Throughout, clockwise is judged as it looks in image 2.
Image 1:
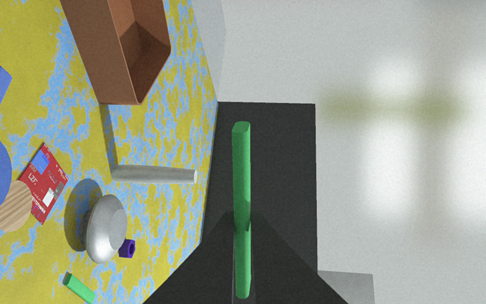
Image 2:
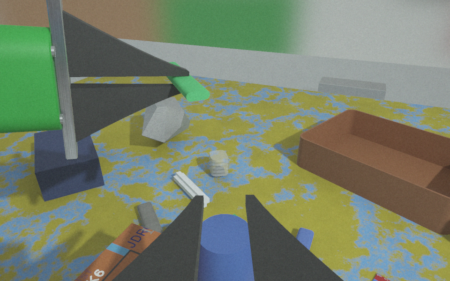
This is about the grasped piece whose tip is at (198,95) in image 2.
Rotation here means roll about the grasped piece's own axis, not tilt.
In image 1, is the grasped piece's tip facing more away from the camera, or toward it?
Away
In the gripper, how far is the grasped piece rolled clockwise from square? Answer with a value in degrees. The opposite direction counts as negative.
-6.7
